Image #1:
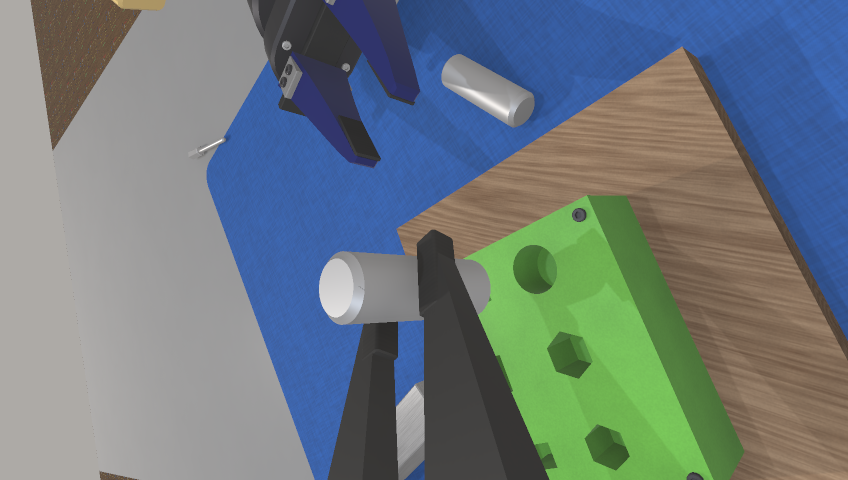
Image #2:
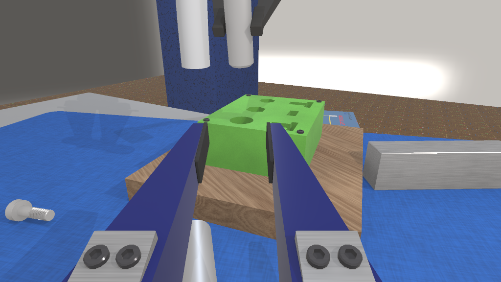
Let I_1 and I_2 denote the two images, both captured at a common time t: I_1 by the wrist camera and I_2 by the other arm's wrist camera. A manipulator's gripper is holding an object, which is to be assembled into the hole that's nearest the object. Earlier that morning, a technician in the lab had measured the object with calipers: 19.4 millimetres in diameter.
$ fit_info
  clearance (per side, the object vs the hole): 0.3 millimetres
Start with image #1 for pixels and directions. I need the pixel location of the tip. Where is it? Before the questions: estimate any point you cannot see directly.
(471, 288)

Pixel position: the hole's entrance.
(534, 269)

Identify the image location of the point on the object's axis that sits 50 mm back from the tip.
(352, 287)

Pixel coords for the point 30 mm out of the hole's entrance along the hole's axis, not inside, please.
(492, 278)

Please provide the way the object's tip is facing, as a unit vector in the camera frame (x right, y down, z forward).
[0.71, 0.07, 0.70]

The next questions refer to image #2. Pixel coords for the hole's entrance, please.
(241, 120)

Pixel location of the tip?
(241, 65)

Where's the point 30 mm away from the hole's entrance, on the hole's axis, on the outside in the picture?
(241, 84)

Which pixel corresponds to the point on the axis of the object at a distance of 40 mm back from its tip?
(237, 9)

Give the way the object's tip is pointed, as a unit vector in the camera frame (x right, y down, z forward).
[0.05, 0.87, 0.50]

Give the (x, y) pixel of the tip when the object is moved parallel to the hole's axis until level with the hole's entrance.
(241, 119)

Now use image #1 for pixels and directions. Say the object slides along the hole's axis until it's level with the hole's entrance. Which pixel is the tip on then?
(537, 273)

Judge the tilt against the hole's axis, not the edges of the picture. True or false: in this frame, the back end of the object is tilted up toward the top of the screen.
True

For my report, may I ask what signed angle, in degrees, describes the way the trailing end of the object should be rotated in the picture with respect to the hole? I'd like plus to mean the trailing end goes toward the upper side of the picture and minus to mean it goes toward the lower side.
-8°

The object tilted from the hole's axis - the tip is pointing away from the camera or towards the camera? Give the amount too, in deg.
towards, 1 deg

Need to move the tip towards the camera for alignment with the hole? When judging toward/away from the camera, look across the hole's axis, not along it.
no
